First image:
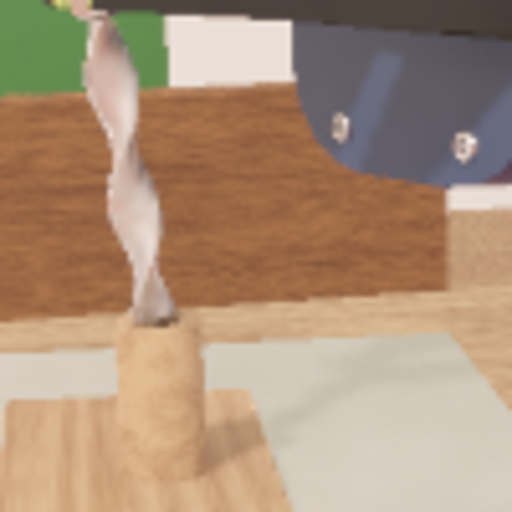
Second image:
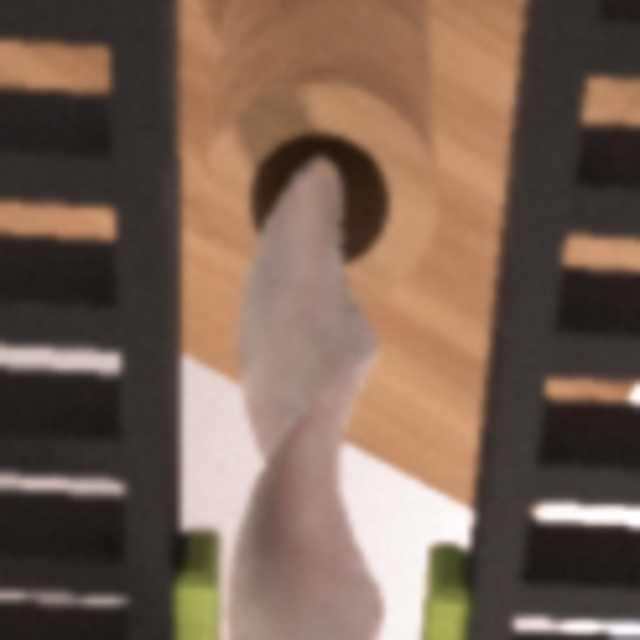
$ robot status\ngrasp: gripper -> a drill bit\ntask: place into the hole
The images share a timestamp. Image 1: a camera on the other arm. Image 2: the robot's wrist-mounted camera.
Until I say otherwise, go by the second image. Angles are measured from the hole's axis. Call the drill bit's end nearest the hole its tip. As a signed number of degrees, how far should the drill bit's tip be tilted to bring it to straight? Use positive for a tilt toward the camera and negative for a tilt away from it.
-9°
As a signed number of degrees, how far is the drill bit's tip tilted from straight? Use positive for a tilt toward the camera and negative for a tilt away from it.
+9°
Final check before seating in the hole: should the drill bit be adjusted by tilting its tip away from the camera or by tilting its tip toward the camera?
It should be adjusted by tilting its tip 9° away from the camera.
